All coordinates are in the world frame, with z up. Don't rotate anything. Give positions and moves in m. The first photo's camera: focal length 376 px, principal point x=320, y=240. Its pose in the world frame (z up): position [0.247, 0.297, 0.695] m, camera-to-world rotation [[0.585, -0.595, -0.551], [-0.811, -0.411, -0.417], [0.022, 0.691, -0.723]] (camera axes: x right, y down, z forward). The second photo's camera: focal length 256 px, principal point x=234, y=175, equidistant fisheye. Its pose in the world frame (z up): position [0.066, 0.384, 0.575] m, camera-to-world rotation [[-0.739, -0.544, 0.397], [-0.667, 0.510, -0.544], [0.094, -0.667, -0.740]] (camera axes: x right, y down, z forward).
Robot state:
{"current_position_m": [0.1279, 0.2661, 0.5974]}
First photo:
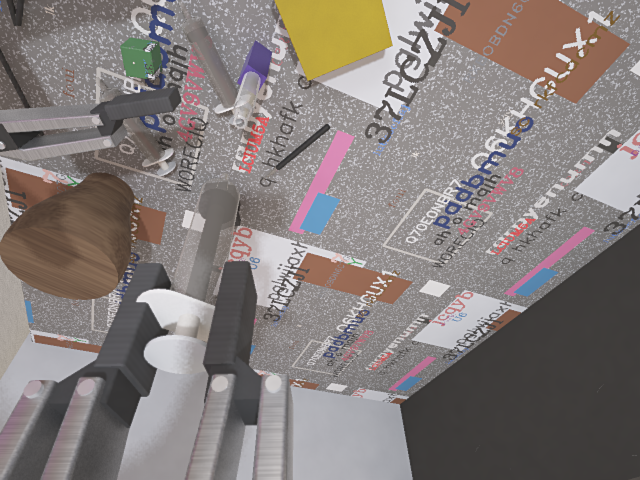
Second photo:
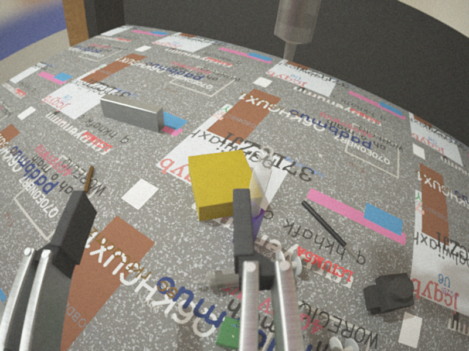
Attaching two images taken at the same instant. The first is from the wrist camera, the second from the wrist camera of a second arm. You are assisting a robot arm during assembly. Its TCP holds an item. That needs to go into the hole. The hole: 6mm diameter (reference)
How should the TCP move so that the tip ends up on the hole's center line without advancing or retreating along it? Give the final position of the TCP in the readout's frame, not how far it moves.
[0.1272, 0.2661, 0.5974]
